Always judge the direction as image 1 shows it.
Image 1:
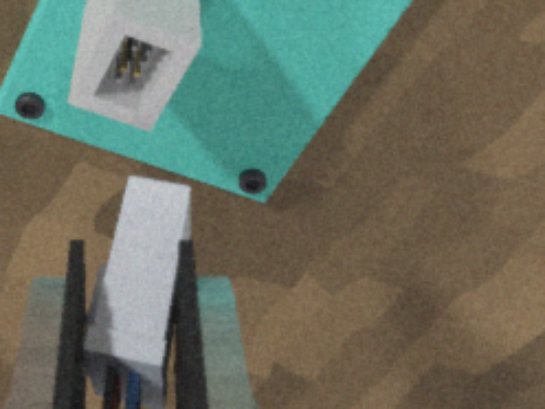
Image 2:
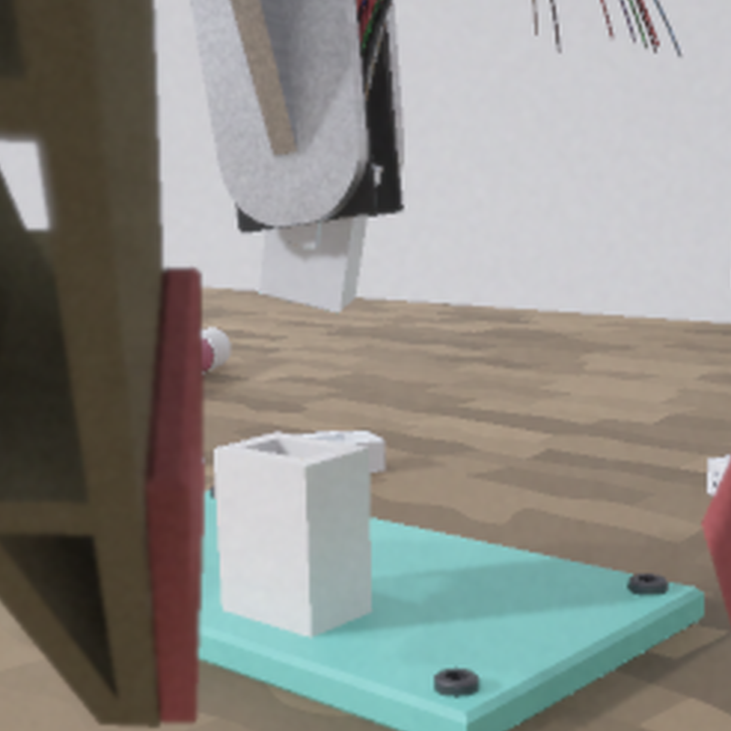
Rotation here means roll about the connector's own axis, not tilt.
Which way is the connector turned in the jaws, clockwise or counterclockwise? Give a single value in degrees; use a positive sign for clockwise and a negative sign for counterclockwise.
-3
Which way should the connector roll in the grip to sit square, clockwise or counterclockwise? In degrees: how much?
clockwise, 3 degrees
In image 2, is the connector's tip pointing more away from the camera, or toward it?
away
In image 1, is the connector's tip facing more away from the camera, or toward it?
away
